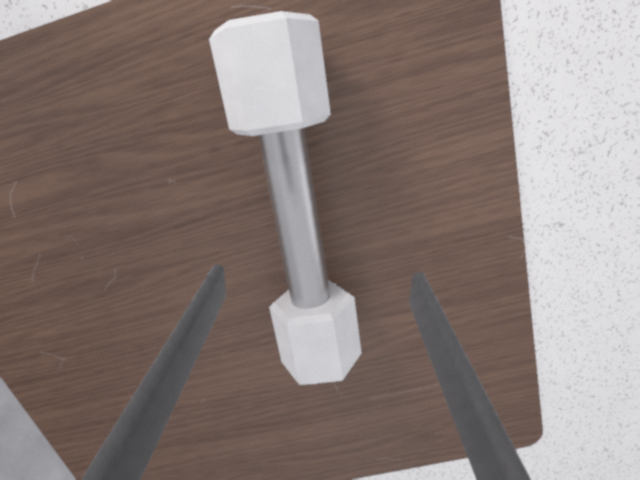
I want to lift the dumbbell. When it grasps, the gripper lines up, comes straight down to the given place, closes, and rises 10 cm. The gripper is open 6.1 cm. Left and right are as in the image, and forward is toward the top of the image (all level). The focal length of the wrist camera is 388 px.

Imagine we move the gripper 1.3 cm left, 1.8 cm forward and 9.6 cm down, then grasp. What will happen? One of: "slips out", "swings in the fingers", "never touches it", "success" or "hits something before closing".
swings in the fingers

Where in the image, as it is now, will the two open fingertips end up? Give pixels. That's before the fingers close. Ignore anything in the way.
(240, 168) and (352, 172)

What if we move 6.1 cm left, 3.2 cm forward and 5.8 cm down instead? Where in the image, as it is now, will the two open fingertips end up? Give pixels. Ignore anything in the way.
(111, 154) and (250, 159)

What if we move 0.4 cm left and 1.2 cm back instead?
(217, 313) and (395, 319)

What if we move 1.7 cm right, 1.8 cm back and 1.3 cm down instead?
(283, 308) and (444, 314)

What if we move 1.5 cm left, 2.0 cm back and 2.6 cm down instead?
(209, 295) and (356, 300)
